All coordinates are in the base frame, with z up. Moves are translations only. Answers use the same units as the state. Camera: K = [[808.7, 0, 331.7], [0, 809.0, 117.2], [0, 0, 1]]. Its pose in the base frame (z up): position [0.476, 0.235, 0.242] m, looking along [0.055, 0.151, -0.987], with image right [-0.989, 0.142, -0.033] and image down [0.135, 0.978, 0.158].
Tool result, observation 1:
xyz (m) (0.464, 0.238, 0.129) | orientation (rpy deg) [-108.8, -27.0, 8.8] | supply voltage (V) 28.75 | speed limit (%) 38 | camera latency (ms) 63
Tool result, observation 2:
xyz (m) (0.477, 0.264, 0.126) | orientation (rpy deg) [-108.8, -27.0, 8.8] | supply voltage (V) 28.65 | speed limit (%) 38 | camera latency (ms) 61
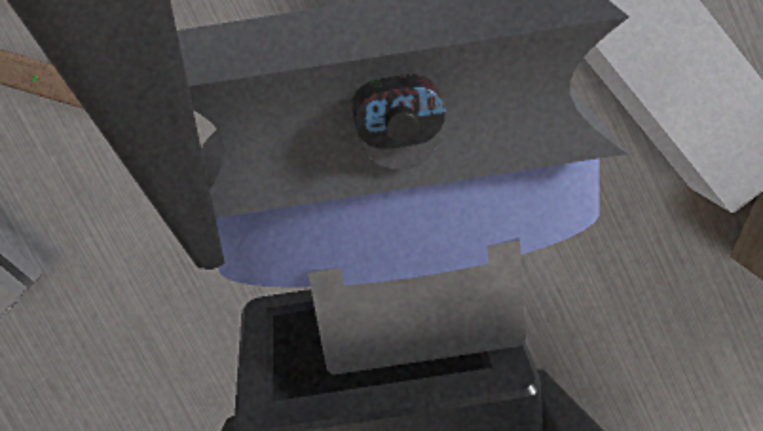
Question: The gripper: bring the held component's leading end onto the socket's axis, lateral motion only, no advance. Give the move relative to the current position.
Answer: (0.008, 0.000, 0.000)

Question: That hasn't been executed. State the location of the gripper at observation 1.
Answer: (0.464, 0.238, 0.129)
